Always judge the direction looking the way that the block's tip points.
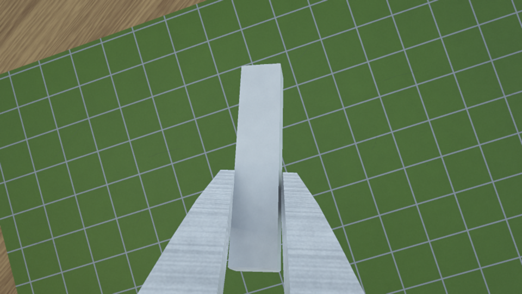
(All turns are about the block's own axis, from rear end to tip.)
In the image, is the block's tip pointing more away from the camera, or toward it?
Away
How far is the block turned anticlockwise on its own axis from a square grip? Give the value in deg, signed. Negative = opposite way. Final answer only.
10
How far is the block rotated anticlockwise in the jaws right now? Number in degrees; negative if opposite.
10
